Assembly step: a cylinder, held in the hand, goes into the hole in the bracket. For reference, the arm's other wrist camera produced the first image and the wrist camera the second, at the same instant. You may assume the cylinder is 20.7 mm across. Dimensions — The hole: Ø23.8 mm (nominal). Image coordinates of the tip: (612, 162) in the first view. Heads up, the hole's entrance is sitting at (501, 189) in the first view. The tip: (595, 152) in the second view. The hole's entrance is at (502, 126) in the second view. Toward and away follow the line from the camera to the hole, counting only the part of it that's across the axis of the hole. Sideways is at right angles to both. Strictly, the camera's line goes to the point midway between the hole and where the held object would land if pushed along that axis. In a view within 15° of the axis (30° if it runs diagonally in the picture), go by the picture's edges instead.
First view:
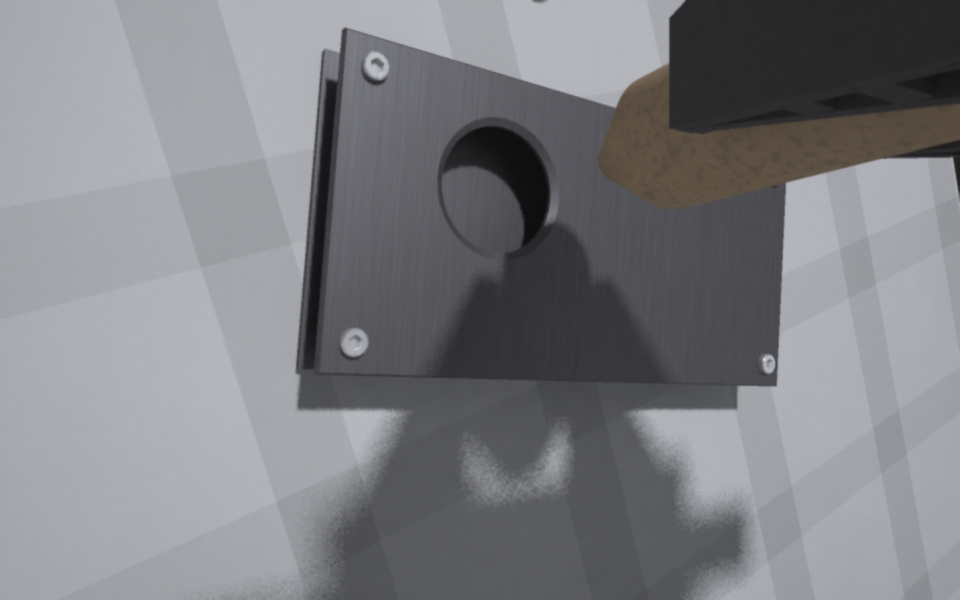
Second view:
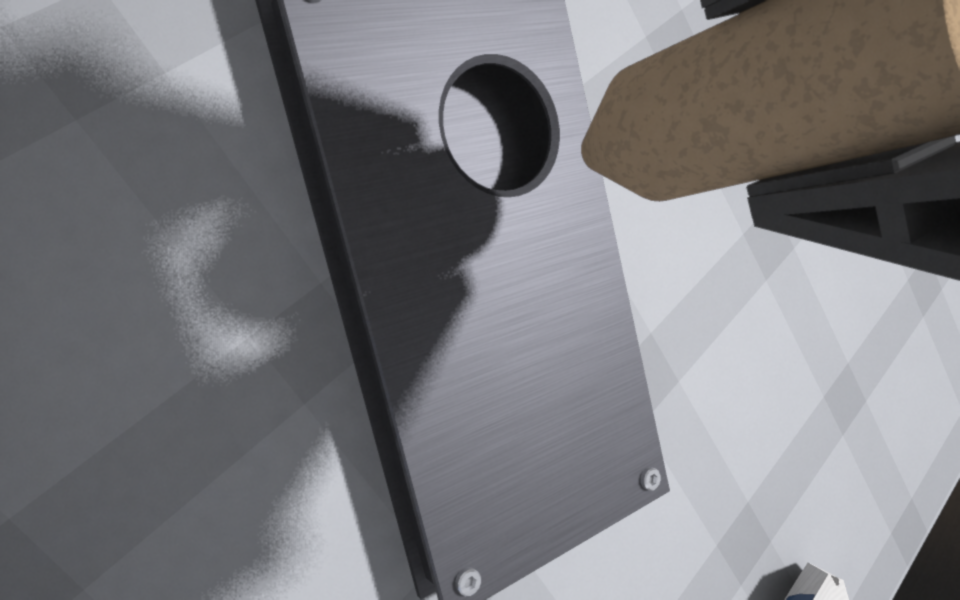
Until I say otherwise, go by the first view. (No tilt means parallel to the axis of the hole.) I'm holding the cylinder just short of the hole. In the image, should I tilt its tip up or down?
Up
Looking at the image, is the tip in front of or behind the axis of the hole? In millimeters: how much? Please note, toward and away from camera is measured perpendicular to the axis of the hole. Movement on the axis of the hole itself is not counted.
9.9 mm behind
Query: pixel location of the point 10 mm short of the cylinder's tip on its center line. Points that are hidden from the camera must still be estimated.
(655, 146)
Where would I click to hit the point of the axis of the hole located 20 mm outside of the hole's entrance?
(567, 170)
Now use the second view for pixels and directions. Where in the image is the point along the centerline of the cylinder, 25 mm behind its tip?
(724, 108)
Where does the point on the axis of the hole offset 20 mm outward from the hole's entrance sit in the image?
(568, 97)
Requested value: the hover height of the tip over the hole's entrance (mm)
19.9
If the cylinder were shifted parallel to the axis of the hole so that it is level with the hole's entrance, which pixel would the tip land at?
(527, 172)
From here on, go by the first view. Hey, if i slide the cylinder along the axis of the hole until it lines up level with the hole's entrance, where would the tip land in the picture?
(543, 181)
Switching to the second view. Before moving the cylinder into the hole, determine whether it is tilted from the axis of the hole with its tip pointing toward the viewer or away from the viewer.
toward
